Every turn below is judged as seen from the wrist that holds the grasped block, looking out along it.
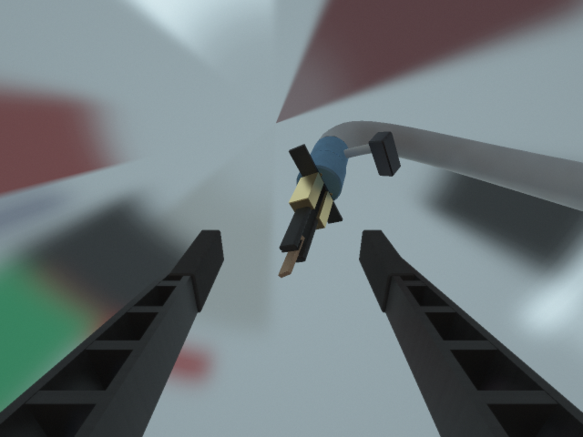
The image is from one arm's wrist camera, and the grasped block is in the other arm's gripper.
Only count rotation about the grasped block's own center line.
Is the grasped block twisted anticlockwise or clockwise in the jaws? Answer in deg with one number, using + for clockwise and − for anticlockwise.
18
